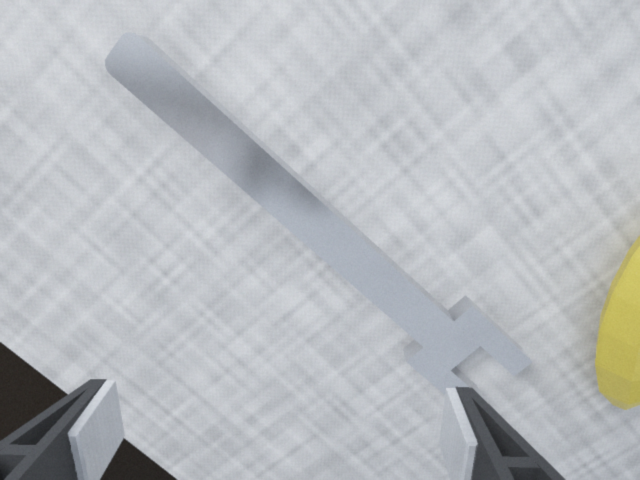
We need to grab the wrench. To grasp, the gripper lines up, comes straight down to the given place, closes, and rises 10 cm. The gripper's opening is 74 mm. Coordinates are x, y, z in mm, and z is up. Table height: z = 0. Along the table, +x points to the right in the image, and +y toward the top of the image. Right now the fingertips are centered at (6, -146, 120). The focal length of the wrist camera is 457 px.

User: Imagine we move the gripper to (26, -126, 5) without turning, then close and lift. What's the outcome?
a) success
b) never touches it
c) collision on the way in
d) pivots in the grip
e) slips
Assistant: c

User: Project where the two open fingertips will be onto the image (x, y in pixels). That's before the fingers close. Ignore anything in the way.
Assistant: (269, 200) and (432, 202)

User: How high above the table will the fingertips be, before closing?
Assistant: 5 mm
